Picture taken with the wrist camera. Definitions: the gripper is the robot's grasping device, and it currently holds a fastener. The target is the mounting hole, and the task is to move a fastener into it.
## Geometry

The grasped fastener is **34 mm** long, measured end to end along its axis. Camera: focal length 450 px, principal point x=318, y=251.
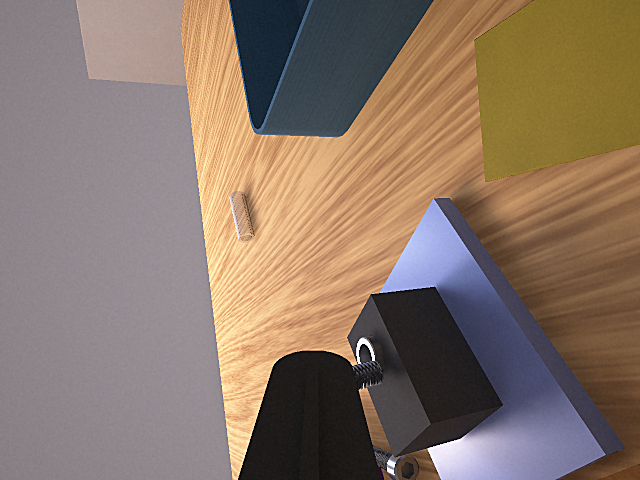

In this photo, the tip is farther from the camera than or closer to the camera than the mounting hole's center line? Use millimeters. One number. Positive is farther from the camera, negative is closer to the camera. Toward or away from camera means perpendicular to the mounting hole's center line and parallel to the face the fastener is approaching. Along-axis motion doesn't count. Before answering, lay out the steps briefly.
Tip at x=377, y=372, mounting hole at x=365, y=357
Gap along the axis ≈ 0.3 mm
Pushed straight in, it lands at x=378, y=372
Its miss has a component of 9.6 px closer to the camera
Scale that way ≈ 1.38 px/mm
Offset = 9.6 / 1.38 = 7.0 mm
Answer: -7.0
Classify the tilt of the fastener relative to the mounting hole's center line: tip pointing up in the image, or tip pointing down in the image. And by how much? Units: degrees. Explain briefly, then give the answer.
Tip at x=377, y=372
10 mm back along its center line: x=350, y=378
If it were straight, that would be at x=349, y=377
The difference has a component of 1.4 px down in the image
At about 3.29 px/mm, that's 1.4 / 3.29 = 0.4 mm
Its rear end leans asin(0.4 / 10) = 2° that way, so its tip points up in the image
Answer: 2° up
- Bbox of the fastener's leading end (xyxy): [371, 360, 383, 384]
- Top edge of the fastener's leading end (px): x=374, y=360
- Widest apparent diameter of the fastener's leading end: 25 px
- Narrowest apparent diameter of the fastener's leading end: 11 px
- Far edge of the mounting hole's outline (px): x=359, y=359
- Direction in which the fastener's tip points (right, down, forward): [0.91, -0.10, 0.40]
